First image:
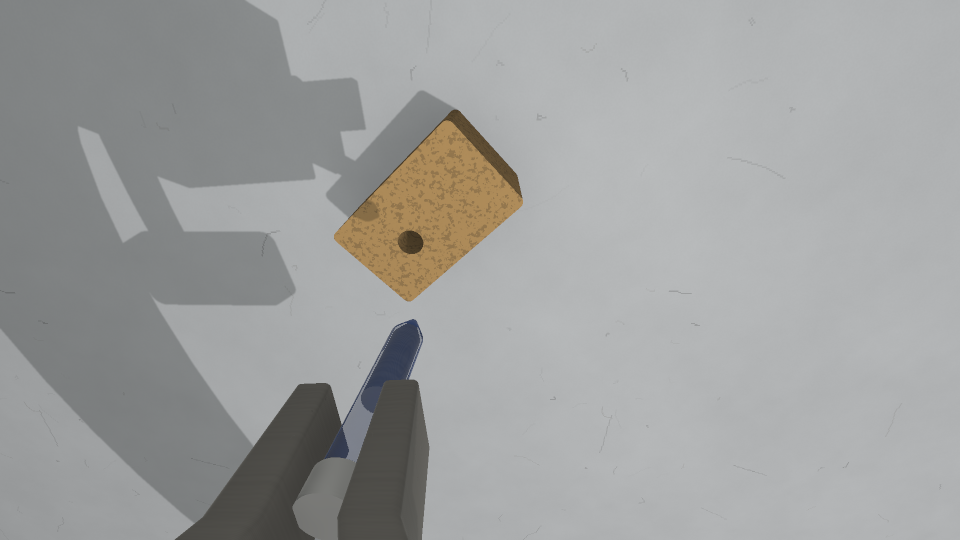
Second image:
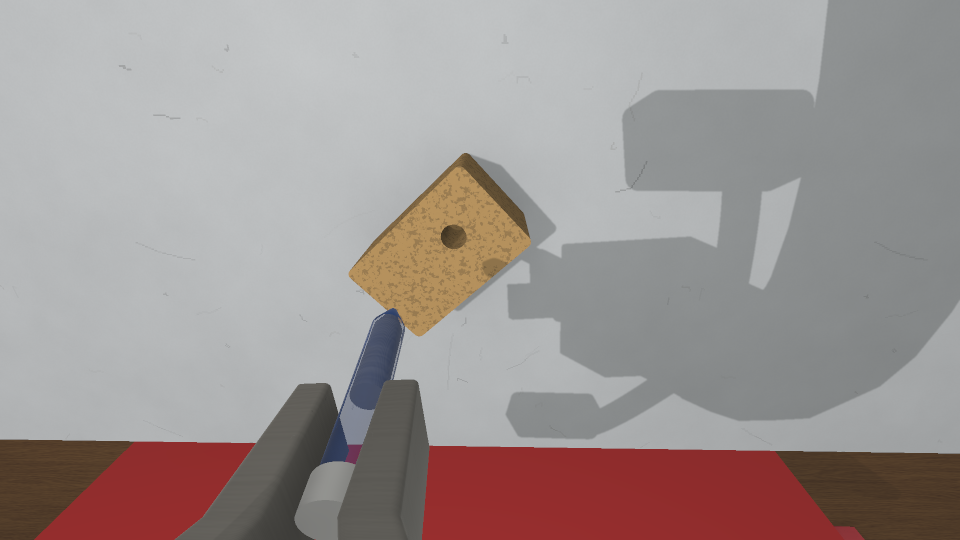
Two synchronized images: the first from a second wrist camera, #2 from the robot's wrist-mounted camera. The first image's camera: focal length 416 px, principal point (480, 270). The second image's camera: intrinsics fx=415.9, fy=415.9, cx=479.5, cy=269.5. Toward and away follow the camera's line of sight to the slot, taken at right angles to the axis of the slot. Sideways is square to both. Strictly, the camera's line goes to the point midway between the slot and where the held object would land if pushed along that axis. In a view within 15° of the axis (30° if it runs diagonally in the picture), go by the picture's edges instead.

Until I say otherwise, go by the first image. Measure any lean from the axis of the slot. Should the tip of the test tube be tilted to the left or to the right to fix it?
The tip should be tilted to the left.

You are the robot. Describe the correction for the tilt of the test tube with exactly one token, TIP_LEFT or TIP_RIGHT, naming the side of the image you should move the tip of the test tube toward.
TIP_LEFT

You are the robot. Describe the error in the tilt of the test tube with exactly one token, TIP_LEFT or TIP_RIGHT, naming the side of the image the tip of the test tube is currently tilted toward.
TIP_RIGHT

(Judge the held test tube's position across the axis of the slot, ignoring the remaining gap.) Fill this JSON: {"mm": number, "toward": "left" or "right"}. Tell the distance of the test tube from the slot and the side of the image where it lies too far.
{"mm": 11, "toward": "right"}

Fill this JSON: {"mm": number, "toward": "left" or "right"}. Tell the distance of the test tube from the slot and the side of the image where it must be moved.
{"mm": 11, "toward": "left"}

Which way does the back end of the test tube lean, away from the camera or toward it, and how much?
Toward the camera, 2 degrees.

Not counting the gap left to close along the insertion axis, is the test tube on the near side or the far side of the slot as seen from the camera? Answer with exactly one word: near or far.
near

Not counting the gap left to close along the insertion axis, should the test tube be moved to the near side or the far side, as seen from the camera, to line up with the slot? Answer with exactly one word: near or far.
far
